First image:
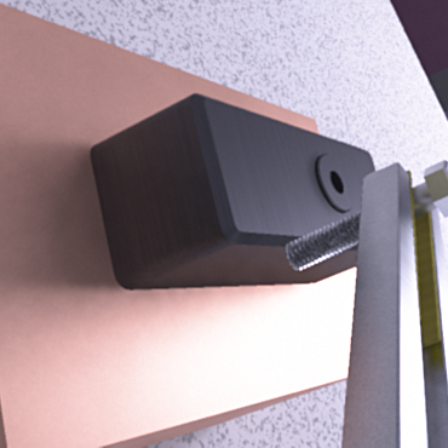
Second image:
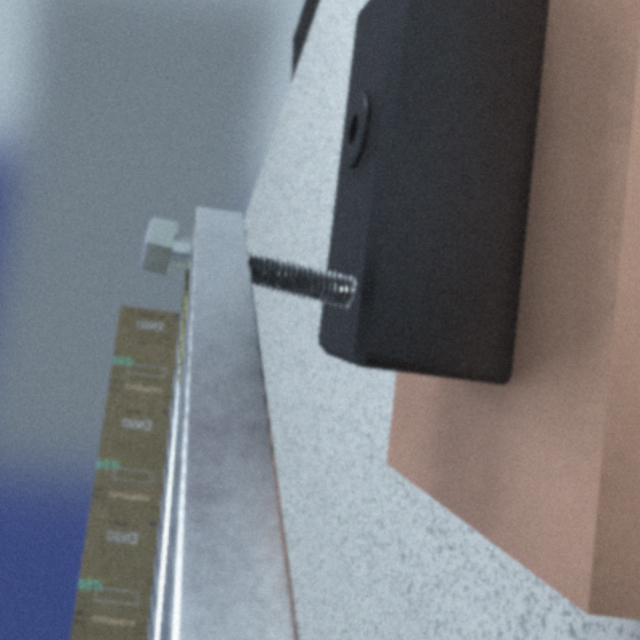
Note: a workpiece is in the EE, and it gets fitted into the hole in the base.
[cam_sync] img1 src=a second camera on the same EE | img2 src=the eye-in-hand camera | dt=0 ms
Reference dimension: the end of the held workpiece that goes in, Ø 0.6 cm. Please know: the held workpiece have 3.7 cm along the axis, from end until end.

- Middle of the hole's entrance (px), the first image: (336, 182)
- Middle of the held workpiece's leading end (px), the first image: (292, 257)
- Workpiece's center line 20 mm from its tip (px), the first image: (379, 218)
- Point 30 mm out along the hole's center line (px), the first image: (440, 136)
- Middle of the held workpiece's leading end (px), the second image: (351, 293)
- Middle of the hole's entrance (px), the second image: (353, 129)
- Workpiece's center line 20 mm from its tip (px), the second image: (240, 266)
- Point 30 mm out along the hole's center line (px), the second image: (210, 108)
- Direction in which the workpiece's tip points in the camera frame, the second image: [0.97, 0.23, 0.00]
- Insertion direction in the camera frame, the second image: [0.99, 0.14, 0.06]
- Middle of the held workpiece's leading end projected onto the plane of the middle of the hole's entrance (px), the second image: (364, 294)
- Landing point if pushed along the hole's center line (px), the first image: (283, 261)
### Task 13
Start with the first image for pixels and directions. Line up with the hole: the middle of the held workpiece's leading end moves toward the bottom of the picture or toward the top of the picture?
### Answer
Up
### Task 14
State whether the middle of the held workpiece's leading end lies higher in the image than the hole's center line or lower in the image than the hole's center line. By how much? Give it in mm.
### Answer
11.6 mm lower
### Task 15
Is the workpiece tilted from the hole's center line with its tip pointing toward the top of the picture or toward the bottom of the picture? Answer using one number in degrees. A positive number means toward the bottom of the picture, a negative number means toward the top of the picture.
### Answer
+1
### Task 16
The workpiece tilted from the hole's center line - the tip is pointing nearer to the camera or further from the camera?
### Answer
Nearer
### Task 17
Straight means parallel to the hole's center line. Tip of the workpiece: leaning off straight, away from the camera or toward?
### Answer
Toward
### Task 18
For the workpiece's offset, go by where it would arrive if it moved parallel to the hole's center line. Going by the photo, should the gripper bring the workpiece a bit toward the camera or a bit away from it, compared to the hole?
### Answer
A bit away from the camera, 38.8 mm.
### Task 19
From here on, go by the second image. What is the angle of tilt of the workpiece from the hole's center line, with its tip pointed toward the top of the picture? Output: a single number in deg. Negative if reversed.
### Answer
-6
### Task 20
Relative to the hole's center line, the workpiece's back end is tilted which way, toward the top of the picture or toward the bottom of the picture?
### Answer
Up
